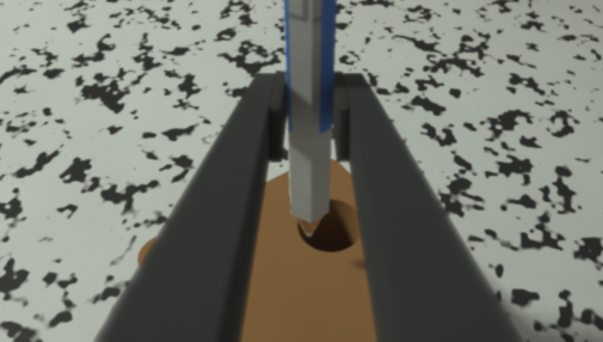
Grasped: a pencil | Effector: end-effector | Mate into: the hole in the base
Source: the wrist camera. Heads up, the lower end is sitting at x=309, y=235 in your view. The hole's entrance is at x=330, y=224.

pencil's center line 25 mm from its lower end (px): x=309, y=170
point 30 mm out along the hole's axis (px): x=333, y=144
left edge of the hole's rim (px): x=297, y=223
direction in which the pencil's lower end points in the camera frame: [-0.01, 0.75, 0.66]
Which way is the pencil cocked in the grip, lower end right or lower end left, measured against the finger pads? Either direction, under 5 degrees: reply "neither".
neither
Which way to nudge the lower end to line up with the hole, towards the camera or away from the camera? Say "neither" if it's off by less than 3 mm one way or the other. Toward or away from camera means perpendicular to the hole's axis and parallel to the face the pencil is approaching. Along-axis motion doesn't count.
away
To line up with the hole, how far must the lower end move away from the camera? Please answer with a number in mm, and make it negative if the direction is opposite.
12
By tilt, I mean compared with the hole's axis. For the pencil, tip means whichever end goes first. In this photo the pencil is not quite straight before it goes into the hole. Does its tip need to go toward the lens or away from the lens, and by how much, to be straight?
Toward the lens, 5°
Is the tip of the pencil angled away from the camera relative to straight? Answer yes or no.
yes
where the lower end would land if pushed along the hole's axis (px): x=308, y=262
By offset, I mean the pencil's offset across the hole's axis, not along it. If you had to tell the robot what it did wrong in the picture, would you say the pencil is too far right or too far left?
I'd say it's too far left.
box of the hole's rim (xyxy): [297, 199, 362, 252]
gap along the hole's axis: 11 mm
